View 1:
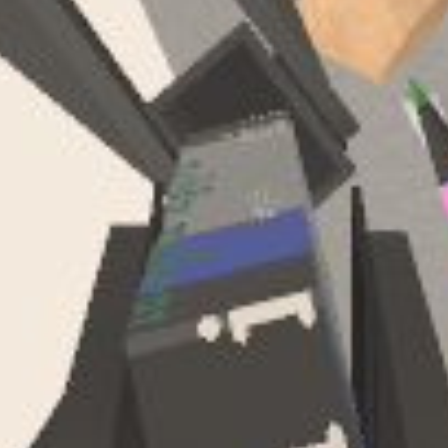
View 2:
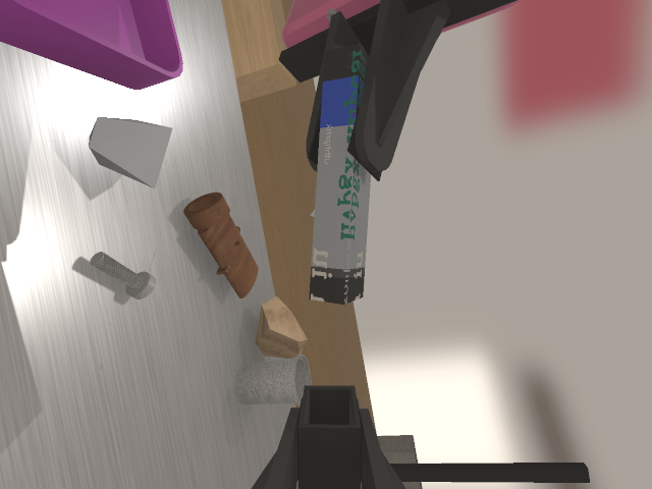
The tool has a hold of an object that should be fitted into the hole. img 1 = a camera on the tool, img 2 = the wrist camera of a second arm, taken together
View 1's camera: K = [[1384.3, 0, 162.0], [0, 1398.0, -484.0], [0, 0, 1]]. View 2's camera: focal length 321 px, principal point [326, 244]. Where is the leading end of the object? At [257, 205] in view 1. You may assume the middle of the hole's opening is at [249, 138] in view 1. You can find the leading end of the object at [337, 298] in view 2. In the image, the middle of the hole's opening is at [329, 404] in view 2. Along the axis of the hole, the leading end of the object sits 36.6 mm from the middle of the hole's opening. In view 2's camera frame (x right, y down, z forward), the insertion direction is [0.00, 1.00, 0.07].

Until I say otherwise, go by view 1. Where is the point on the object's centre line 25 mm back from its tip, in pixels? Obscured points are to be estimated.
[257, 255]

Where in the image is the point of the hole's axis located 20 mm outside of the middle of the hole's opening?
[249, 147]

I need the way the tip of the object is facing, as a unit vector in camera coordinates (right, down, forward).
[0.06, 0.27, 0.96]

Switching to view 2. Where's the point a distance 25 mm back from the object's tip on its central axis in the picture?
[341, 228]

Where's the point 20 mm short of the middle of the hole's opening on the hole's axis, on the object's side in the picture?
[329, 348]

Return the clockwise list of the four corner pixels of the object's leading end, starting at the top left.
[308, 299], [332, 293], [363, 297], [343, 304]

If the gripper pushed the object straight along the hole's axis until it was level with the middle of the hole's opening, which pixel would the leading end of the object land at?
[336, 397]

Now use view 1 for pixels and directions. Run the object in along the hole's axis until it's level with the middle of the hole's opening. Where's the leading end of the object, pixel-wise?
[255, 178]

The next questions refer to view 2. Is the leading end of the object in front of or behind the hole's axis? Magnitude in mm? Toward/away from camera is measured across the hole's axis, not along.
4.7 mm behind

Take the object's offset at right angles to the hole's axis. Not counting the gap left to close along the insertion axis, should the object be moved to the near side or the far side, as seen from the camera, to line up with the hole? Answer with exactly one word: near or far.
near

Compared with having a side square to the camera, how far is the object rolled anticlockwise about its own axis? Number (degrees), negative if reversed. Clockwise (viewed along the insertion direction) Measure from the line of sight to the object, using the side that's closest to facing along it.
-23

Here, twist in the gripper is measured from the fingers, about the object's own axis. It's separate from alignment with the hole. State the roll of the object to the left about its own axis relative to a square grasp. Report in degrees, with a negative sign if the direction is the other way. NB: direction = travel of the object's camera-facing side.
-14

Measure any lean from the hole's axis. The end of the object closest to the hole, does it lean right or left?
It leans left.

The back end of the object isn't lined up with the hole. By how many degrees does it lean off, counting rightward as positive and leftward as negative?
+3°

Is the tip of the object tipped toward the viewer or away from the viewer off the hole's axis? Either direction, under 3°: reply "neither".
Toward

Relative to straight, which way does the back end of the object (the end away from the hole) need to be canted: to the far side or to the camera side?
Camera side

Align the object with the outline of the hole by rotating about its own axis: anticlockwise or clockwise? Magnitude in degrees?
25° anticlockwise

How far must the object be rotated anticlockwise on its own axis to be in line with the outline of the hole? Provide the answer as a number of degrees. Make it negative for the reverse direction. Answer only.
25

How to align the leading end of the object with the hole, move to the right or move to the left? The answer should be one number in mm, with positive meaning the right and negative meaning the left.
-2.6

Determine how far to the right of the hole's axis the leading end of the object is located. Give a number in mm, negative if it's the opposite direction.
2.6

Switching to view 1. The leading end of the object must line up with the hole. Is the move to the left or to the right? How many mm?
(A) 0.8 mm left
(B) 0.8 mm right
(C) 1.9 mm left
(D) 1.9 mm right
A
